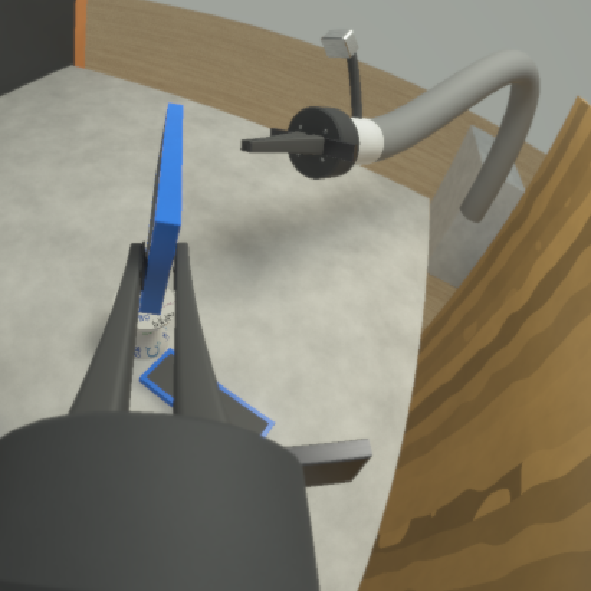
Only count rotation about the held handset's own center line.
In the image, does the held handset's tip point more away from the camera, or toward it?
Away
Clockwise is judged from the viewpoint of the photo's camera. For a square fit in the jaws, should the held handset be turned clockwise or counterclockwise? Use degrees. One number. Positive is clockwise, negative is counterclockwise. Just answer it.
-11
